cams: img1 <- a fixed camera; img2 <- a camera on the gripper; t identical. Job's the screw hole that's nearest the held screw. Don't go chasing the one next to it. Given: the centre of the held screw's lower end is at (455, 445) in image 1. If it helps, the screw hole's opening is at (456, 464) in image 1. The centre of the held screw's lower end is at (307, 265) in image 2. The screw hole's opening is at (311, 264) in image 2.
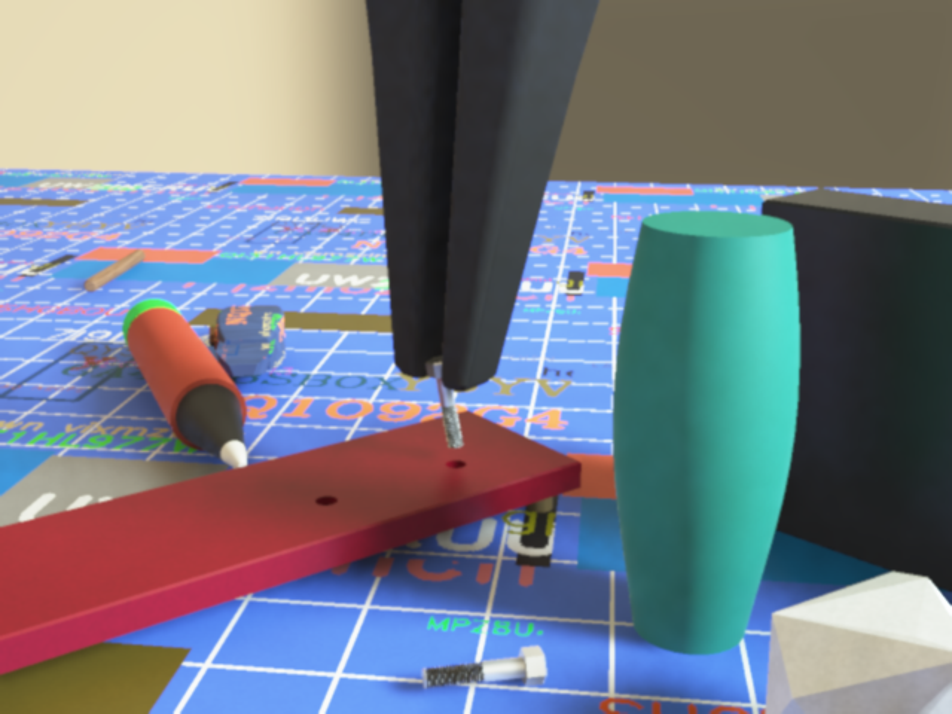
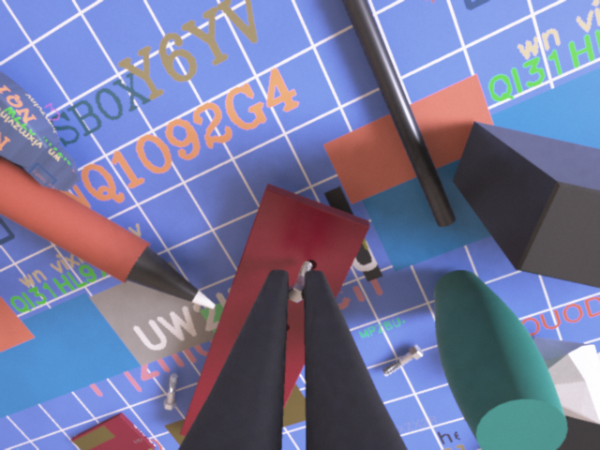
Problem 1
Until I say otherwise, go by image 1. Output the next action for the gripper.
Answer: Tilt the held screw's tail end 10 degrees to the right, pivoting on its tip. Shift the held screw 1.8 mm nearer to the camera. Then guide it straight in.
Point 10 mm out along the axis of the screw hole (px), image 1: (456, 414)
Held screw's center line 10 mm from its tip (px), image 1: (446, 396)
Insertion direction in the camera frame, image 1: [-0.01, 0.96, 0.30]
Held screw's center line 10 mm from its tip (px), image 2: (300, 282)
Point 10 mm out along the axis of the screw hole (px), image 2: (309, 279)
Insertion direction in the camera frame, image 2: [0.08, -0.41, 0.91]
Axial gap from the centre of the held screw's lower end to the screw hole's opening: 3.0 mm
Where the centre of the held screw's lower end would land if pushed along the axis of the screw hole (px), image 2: (308, 260)
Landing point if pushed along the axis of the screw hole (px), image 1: (455, 460)
